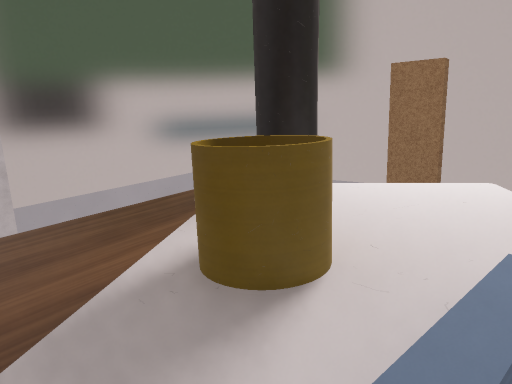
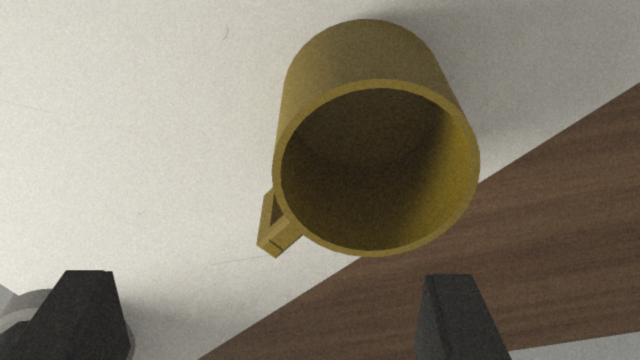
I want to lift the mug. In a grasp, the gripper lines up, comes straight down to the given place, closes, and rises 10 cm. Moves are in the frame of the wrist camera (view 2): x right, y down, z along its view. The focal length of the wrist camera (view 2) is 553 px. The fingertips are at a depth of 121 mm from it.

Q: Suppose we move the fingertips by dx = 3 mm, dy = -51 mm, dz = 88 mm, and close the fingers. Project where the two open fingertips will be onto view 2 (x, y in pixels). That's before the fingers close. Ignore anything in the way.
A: (213, 121) and (385, 123)

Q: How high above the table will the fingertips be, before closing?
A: 74 mm

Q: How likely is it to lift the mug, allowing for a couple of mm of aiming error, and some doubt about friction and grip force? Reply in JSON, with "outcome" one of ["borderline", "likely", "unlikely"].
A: {"outcome": "borderline"}
